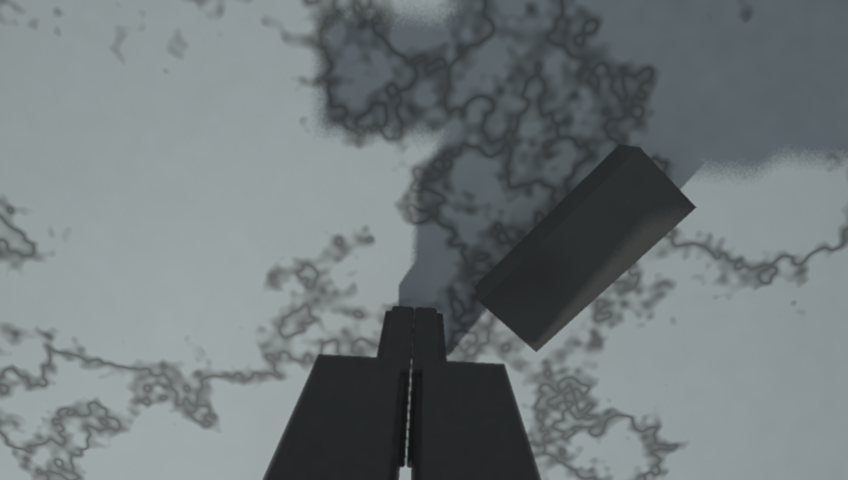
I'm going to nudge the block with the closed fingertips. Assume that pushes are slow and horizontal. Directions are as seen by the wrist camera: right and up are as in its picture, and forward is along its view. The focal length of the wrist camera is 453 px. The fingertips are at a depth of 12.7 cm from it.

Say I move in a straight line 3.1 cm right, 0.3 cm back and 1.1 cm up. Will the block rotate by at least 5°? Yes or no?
Yes

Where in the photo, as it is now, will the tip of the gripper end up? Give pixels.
(526, 307)

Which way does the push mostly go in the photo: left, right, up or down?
right

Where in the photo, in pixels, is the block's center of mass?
(577, 249)

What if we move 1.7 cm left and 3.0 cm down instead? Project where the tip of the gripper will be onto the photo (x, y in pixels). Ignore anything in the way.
(351, 455)
